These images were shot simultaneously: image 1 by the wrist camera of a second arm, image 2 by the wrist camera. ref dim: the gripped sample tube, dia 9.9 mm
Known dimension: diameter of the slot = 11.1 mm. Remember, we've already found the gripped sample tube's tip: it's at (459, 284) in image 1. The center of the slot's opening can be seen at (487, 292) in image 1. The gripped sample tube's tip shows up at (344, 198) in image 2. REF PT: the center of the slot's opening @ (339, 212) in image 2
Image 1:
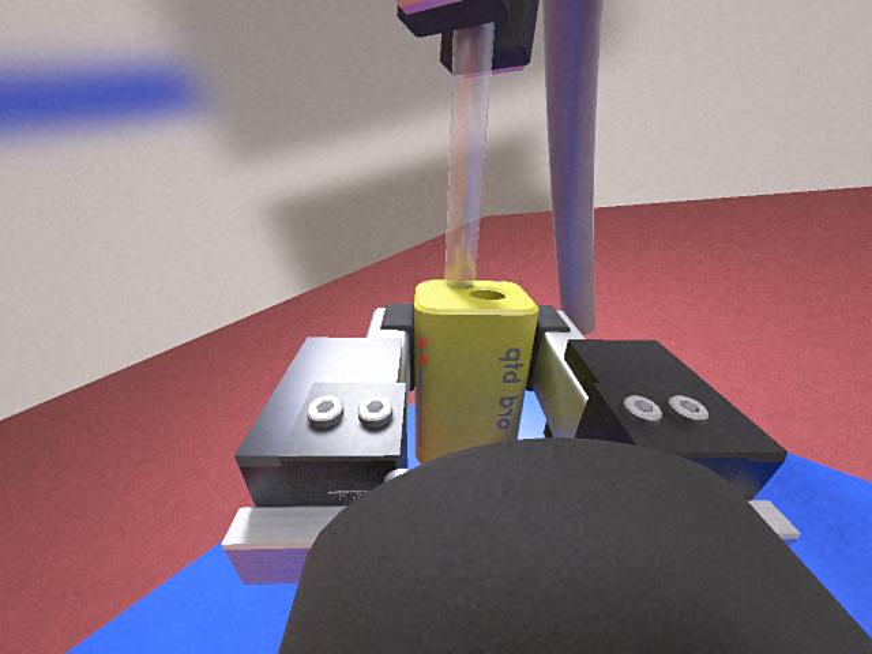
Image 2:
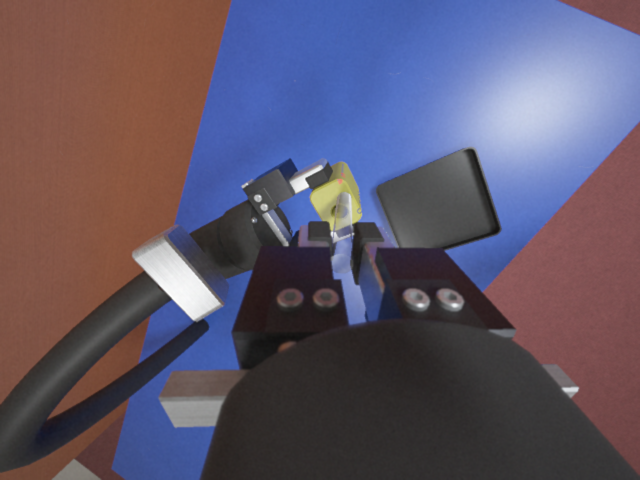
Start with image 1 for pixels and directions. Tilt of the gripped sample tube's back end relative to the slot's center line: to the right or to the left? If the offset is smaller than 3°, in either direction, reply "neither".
neither

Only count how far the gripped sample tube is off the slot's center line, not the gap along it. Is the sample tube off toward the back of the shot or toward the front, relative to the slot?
Toward the back

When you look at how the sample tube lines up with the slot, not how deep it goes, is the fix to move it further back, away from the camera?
No

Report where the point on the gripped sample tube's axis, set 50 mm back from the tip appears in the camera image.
(469, 100)

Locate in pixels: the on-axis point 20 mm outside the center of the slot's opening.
(493, 224)

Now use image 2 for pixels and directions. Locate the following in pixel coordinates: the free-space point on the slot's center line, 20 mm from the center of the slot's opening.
(338, 224)

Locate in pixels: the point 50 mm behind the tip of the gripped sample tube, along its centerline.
(342, 233)

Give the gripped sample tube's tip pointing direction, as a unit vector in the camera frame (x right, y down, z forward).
[0.10, -0.49, 0.87]

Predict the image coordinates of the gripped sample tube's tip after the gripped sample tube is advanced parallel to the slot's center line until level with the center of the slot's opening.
(344, 198)

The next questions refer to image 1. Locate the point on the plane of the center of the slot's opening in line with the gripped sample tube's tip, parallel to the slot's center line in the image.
(459, 285)
